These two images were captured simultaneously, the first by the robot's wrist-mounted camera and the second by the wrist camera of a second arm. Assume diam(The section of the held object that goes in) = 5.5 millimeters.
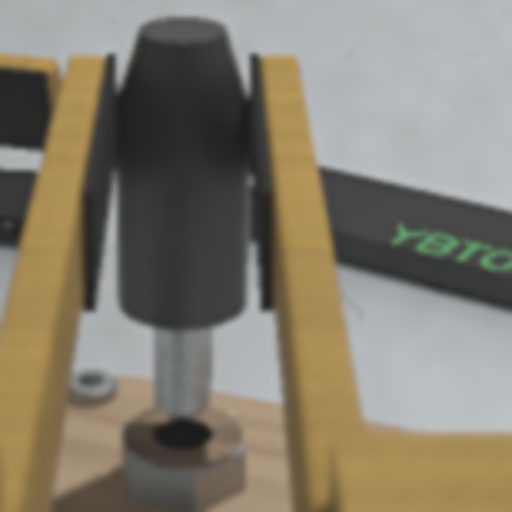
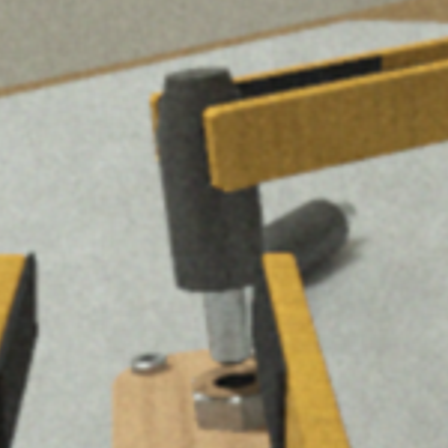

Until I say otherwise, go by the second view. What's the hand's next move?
It's lined up and straight, so guide it straight in.
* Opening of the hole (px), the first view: (183,434)
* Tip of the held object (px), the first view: (182,407)
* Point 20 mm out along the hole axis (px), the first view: (182,238)
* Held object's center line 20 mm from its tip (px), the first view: (182,209)
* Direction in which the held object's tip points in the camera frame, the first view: [0.00, 0.97, 0.25]
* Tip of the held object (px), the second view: (232,360)
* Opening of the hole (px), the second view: (234,380)
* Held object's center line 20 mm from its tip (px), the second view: (213,208)
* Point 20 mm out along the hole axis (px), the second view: (216,230)
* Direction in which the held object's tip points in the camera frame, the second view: [0.13, 0.97, 0.21]
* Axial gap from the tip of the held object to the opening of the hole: 2.8 mm
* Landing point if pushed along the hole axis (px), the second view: (235,380)
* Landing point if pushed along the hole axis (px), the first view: (182,434)
